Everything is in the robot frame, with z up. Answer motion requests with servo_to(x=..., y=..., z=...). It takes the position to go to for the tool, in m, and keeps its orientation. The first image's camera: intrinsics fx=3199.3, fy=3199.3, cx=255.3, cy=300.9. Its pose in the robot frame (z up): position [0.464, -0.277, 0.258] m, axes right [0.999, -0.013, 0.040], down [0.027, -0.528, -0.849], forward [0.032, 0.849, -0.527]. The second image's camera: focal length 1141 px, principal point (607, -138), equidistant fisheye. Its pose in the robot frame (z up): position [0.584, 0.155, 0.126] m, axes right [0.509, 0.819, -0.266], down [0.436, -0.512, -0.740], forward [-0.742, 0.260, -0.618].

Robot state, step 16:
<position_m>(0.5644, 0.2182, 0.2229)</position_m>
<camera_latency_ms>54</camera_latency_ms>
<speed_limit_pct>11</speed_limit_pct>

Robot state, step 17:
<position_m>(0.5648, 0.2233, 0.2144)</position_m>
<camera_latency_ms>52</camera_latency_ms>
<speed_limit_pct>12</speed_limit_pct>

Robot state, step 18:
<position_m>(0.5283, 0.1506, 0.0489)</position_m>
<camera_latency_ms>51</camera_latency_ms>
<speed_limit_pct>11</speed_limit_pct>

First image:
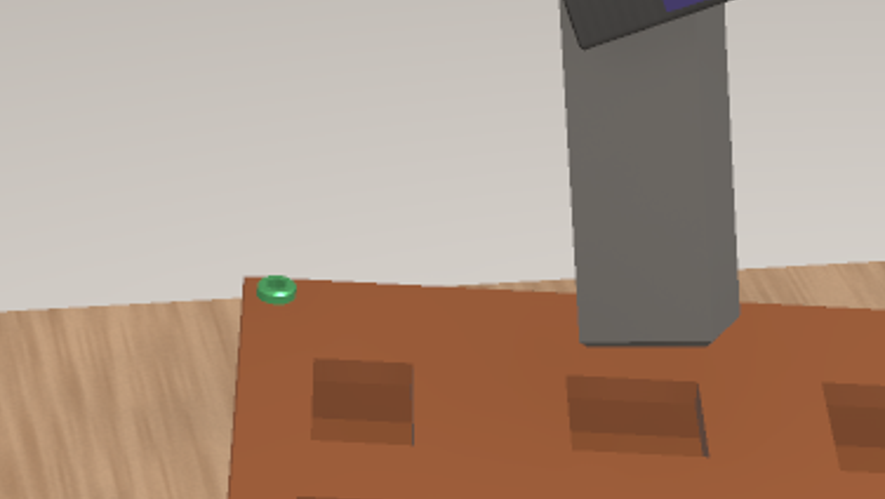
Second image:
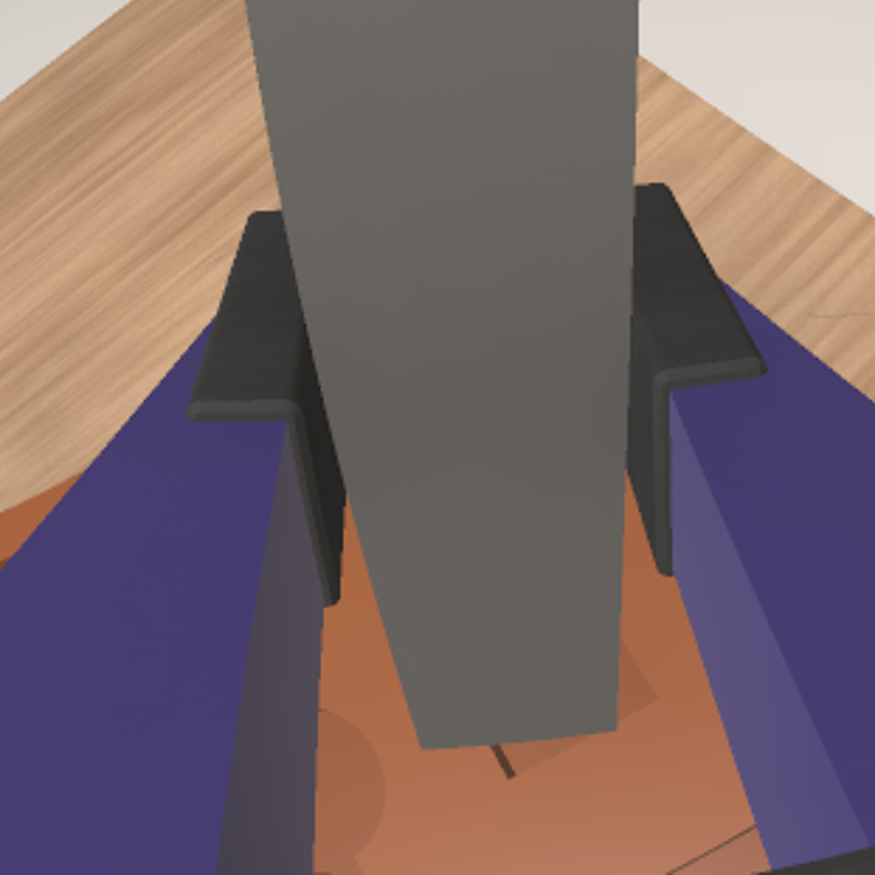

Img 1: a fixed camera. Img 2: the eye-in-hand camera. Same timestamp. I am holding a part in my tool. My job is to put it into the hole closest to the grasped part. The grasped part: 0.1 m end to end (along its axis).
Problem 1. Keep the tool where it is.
servo_to(x=0.5283, y=0.1506, z=0.0489)
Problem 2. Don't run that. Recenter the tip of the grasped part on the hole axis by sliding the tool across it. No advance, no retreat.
servo_to(x=0.5261, y=0.1508, z=0.0489)
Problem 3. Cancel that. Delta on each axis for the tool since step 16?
(-0.0361, -0.0676, -0.1740)
